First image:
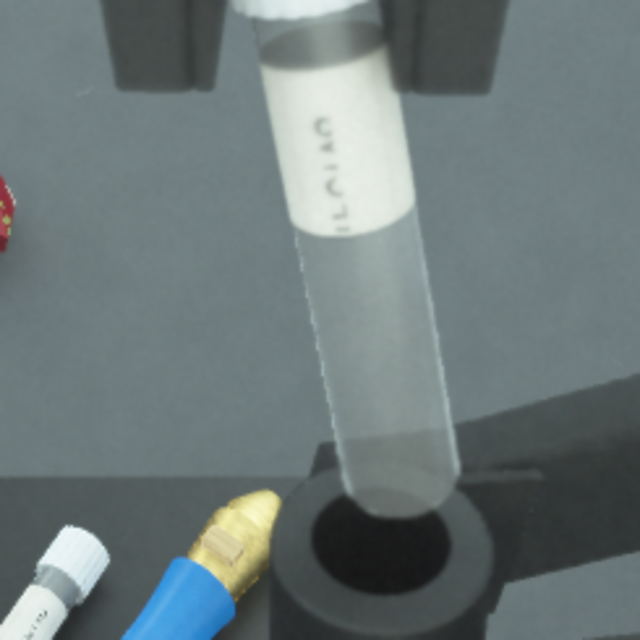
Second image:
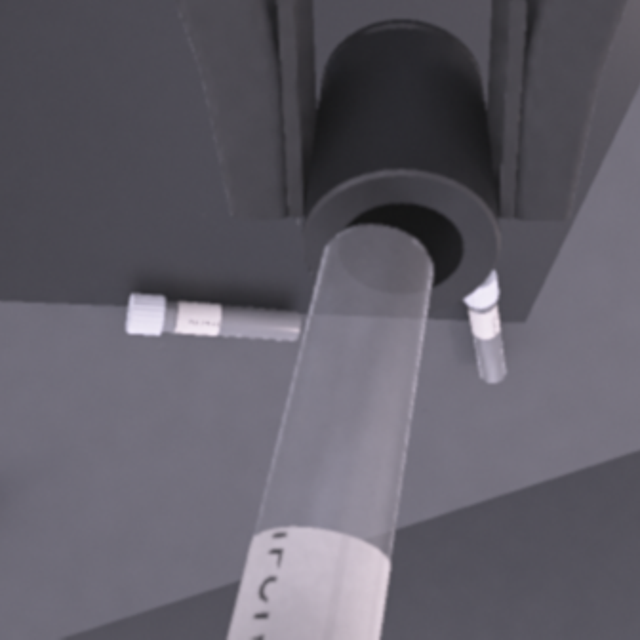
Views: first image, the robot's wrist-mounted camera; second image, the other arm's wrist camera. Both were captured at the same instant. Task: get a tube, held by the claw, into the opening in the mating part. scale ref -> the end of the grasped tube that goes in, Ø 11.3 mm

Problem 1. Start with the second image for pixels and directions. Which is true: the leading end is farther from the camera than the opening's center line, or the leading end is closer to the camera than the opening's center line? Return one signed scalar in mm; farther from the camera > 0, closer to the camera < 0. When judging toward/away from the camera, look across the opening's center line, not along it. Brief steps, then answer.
The second image: leading end at [379, 257], opening at [401, 250]
The first image: leading end at [402, 481], opening at [380, 539]
Let g be the gap along the axis, d the offset away from the second image's camera, and s the offset to the right in the second image
s ≈ -2.3 mm
In the second image it looks 0.7 mm out along the axis: 0.69 g + 0.73 d + 0.01 s = 0.7
In the first image it looks 5.4 mm out along the axis: 0.7 g - 0.29 d - 0.66 s = 5.4
Solving: g = 4.3 mm, d = -3.1 mm
=> -3.1
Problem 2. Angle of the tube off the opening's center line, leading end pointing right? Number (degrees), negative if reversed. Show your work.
Leading end at [379, 257]
30 mm back along its center line: [322, 544]
If it were straight, that would be at [371, 521]
The difference has a component of 49.8 px left
At about 12.5 px/mm, that's 49.8 / 12.5 = 4.0 mm
Its back end leans asin(4.0 / 30) = 8° that way, so its leading end points right
=> 8
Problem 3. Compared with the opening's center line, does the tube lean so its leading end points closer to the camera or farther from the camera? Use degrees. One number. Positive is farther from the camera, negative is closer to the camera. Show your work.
Leading end at [379, 257]
30 mm back along its center line: [322, 544]
If it were straight, that would be at [371, 521]
The difference has a component of 29.8 px farther from the camera
At about 6.74 px/mm, that's 29.8 / 6.74 = 4.4 mm
Its back end leans asin(4.4 / 30) = 8° that way, so its leading end points closer to the camera
=> -8
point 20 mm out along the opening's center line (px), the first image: [388, 374]
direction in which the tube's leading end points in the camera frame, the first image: [0.18, 0.93, 0.33]
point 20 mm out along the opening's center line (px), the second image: [400, 399]
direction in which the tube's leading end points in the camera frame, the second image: [0.12, -0.73, 0.67]
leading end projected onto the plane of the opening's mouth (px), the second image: [380, 228]
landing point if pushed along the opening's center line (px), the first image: [401, 514]
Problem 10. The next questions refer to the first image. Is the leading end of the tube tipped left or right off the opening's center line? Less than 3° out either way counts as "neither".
right
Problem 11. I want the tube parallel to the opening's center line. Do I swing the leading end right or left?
left
